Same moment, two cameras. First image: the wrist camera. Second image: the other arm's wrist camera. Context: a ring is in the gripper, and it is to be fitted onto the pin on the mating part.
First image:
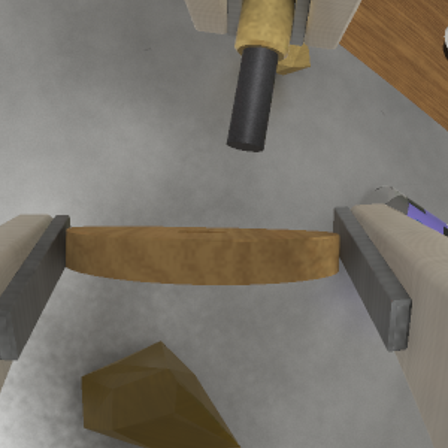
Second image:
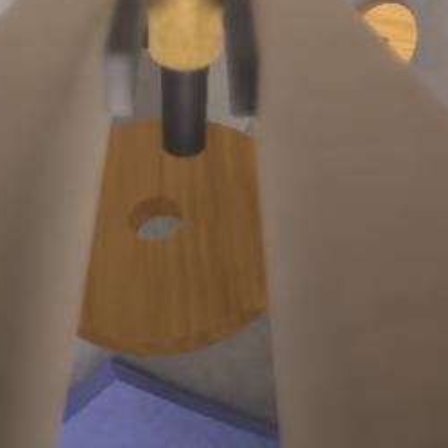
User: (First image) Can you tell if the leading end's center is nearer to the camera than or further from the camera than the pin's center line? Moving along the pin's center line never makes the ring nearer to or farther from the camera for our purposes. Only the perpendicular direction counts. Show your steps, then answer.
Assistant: The first image: leading end at [202, 232], pin at [245, 147]
The second image: leading end at [155, 217], pin at [184, 142]
Let g be the gap along the axis, d the offset away from the first image's camera, and s the offset to the right in the first image
s ≈ -4.1 mm
In the first image it looks 13.9 mm out along the axis: 0.98 g + 0.21 d = 13.9
In the second image it looks 11.5 mm out along the axis: 0.73 g - 0.69 d - 0.04 s = 11.5
Solving: g = 14.4 mm, d = -1.2 mm
Final answer: Nearer

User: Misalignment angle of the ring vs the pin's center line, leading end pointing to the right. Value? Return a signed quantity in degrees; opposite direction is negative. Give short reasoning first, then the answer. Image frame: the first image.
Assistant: Leading end at [202, 232]
10 mm back along its center line: [201, 296]
If it were straight, that would be at [190, 296]
The difference has a component of 10.6 px to the right
At about 6.6 px/mm, that's 10.6 / 6.6 = 1.6 mm
Its rear end leans asin(1.6 / 10) = 9° that way, so its leading end points to the left
Final answer: -9

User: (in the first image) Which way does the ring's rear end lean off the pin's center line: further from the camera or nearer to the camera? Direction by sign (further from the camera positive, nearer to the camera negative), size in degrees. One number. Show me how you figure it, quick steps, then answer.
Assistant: If it were straight, the ring would be seen about 86° from end-on
It's seen about 92° from end-on
Its rear end leans 92 - 86 = 6° further from the camera, so its leading end points nearer to the camera
Final answer: 6
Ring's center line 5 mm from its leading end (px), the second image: [161, 235]
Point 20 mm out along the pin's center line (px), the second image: [183, 233]
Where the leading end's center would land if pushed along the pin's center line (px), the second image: [154, 149]
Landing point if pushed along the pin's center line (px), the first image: [219, 140]

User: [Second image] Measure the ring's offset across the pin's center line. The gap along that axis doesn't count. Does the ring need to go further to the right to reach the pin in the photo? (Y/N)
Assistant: Y

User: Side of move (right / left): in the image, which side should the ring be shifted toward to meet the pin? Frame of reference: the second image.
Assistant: Right
